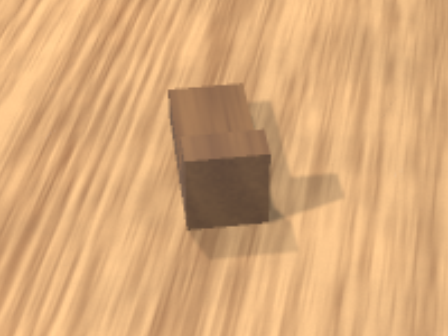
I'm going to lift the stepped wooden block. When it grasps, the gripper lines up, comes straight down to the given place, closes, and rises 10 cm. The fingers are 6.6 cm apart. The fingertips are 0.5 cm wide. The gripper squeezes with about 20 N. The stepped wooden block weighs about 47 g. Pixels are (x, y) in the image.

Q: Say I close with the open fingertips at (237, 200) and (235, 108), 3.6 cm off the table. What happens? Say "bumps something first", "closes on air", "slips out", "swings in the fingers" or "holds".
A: holds
